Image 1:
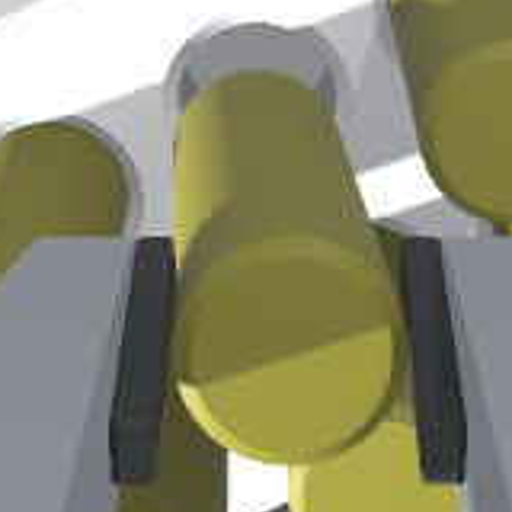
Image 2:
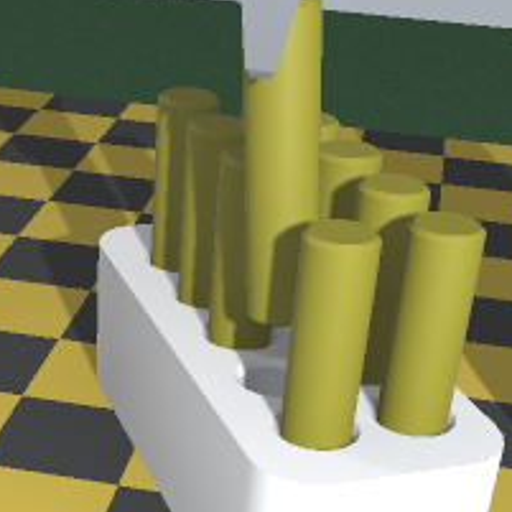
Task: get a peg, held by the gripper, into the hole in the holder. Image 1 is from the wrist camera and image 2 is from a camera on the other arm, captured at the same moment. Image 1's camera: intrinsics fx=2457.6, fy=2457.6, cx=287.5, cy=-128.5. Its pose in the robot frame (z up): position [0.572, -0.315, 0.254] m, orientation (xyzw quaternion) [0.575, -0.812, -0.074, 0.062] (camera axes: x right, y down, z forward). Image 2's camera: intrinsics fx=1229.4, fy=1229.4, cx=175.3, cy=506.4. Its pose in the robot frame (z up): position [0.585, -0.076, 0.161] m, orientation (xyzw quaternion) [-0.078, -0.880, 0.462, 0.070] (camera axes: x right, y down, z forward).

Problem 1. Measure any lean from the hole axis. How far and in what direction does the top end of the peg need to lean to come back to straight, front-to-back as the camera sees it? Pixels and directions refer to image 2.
2° toward the camera
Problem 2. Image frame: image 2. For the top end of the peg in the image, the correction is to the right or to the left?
right
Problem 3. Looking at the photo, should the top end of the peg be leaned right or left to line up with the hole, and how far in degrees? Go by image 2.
Right, 6°
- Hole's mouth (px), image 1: (257, 104)
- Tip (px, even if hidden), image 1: (256, 151)
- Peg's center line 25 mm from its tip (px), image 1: (268, 218)
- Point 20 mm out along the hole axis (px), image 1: (257, 172)
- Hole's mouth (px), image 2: (275, 377)
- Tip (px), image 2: (282, 315)
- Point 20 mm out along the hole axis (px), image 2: (285, 289)
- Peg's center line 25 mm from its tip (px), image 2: (282, 194)
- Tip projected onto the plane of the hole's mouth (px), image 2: (275, 377)
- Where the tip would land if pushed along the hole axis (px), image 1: (256, 103)
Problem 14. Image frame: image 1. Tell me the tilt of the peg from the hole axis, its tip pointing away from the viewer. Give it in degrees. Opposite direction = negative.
6
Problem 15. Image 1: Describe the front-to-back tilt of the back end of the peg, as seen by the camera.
Leaning toward the camera
